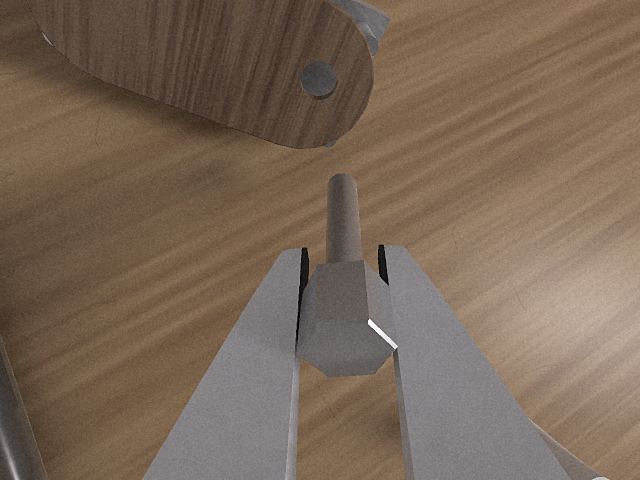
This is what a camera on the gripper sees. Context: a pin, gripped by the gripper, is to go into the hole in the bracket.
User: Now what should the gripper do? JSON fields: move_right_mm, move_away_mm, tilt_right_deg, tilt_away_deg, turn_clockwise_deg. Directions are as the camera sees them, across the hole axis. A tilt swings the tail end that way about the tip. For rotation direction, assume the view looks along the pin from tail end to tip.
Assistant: {"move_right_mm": -3.2, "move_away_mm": -25.0, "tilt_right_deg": 3, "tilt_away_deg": 0, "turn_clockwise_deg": 0}

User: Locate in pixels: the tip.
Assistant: [341, 186]

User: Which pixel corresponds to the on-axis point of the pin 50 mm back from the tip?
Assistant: [346, 337]

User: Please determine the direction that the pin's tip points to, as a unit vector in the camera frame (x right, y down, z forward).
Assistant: [0.02, -0.62, 0.78]

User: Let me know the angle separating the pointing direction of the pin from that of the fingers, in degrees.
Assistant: 11°

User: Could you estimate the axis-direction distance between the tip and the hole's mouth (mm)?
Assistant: 8.9 mm

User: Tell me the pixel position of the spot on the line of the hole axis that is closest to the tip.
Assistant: [319, 93]

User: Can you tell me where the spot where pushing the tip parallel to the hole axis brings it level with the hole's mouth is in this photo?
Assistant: [339, 170]
